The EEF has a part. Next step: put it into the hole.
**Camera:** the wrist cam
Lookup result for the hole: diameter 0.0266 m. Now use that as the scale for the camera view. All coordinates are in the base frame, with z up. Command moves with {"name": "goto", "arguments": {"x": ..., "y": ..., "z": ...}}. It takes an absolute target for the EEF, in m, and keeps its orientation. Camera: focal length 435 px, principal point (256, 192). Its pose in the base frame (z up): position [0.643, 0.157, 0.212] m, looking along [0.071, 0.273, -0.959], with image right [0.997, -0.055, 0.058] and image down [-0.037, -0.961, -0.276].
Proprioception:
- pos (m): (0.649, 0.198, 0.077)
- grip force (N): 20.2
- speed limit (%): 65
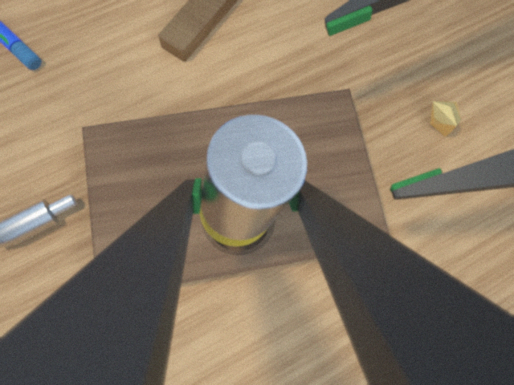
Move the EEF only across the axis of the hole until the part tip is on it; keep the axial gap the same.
{"name": "goto", "arguments": {"x": 0.651, "y": 0.200, "z": 0.077}}

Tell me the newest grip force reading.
20.2 N
